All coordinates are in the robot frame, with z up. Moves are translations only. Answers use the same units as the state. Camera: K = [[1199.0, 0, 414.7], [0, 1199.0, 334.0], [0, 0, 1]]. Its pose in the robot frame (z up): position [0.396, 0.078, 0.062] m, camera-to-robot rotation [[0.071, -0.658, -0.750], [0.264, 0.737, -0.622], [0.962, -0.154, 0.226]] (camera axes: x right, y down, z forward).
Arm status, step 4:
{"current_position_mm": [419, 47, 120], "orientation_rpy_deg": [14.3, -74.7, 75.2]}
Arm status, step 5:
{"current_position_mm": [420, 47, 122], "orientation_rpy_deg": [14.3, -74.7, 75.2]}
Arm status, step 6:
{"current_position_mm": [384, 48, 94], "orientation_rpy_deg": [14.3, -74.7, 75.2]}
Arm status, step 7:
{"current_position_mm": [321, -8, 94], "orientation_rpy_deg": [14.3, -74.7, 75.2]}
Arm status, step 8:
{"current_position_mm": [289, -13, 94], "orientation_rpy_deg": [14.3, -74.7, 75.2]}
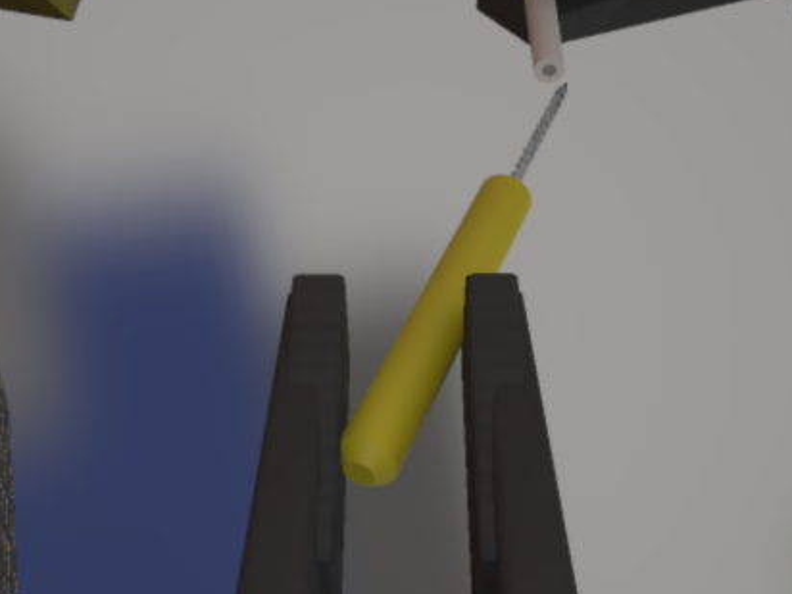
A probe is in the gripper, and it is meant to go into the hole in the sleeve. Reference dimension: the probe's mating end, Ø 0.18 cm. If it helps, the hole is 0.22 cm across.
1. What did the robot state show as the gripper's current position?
[289, -13, 94]
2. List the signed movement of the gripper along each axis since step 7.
[-32, -5, 0]
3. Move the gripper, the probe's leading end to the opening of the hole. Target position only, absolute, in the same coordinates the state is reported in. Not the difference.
[290, -15, 92]
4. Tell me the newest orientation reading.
[14.3, -74.7, 75.2]
